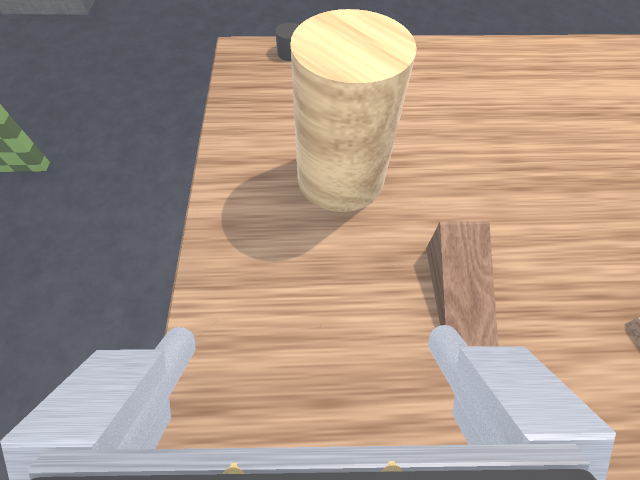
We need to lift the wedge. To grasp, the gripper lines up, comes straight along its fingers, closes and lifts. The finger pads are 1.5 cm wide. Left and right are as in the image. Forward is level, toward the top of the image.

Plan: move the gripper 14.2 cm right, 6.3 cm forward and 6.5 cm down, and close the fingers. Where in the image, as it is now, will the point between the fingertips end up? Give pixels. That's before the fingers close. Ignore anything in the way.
[531, 274]

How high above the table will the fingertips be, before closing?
1.0 cm

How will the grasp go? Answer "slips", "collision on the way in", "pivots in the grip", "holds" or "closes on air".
collision on the way in

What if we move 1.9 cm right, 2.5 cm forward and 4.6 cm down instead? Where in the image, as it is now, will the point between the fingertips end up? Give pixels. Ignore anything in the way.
[347, 320]

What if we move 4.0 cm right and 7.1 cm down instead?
[382, 377]

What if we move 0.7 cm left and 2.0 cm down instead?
[298, 353]

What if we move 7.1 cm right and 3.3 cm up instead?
[518, 314]
